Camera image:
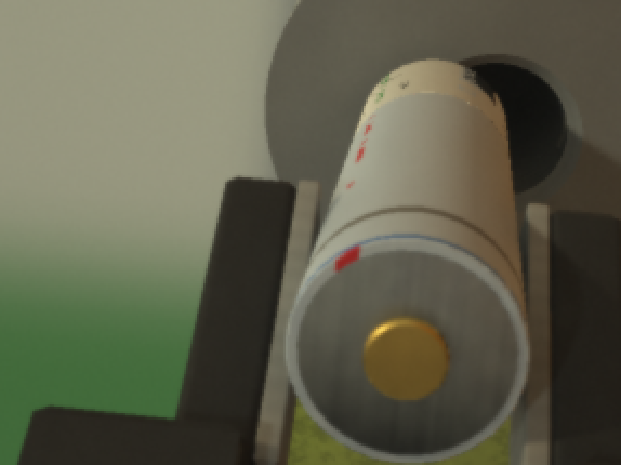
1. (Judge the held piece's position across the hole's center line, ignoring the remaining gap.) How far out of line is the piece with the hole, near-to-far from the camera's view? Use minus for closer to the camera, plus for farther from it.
-2 mm

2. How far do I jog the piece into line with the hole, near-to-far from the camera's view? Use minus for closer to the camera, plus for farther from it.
+2 mm

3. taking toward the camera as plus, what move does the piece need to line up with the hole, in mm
-2 mm

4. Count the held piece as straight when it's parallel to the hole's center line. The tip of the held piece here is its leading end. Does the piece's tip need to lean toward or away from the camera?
It needs to lean toward the camera.

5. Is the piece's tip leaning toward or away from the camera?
It's leaning away from the camera.

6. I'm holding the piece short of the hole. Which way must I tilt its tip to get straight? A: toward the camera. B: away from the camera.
A

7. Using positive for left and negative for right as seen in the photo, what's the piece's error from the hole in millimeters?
+9 mm

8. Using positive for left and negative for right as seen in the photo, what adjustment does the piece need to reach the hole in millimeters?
-9 mm

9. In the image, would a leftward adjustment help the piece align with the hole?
No
